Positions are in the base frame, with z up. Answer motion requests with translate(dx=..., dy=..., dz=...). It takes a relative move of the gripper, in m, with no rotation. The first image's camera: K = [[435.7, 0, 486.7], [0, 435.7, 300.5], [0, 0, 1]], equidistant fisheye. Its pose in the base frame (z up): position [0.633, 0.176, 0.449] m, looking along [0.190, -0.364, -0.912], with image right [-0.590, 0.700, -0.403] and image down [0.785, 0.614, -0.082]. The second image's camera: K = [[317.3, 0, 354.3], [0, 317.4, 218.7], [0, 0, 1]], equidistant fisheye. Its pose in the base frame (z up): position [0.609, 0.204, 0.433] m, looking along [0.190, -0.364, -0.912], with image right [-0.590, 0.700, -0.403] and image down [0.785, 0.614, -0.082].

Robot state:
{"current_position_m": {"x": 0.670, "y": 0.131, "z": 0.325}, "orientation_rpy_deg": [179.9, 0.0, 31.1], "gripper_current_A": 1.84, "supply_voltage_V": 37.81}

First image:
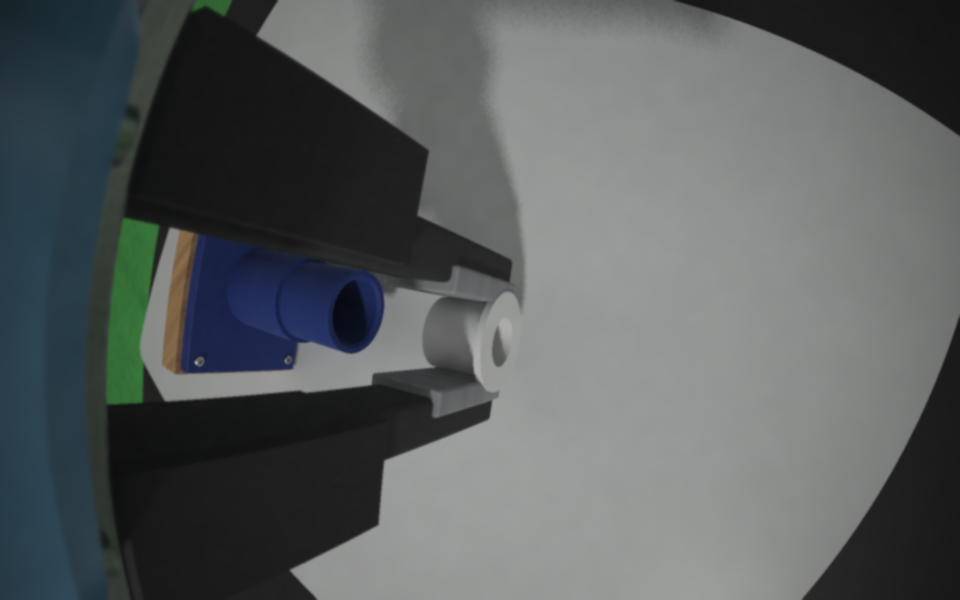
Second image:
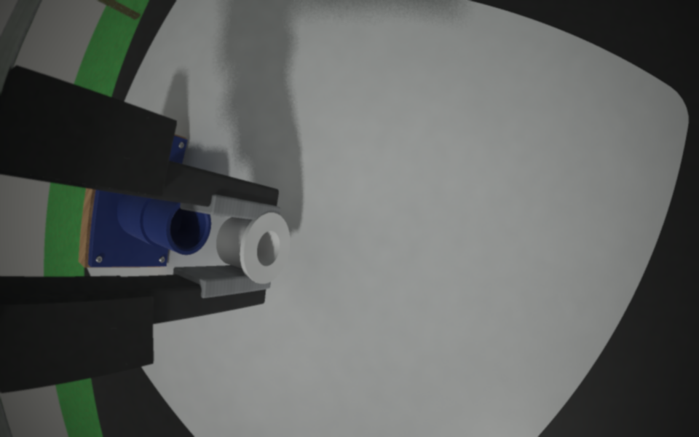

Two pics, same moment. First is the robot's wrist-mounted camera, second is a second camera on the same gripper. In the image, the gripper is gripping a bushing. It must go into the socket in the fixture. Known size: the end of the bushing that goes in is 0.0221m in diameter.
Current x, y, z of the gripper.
{"x": 0.670, "y": 0.131, "z": 0.325}
